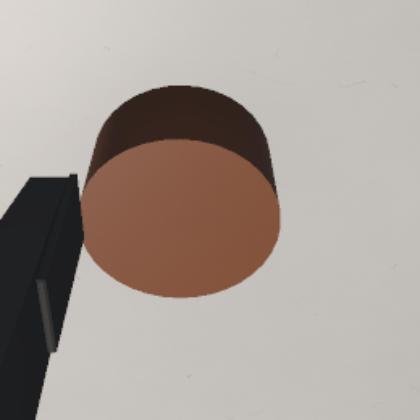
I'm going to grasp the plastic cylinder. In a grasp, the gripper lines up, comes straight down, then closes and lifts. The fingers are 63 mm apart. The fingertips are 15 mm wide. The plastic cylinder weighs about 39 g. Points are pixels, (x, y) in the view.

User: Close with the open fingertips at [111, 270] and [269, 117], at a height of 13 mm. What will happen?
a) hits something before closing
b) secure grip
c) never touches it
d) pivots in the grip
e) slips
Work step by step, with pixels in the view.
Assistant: Way in: clear.
The fingers overlap it by 12 mm from their tips.
Width at the pads: 47 mm
Once gripped, the pads press on it head-on.
Weight: about 39 g
Center of mass: [180, 191], 2 mm horizontally from the middle of where it's gripped
The pads can hold that.
Answer: b
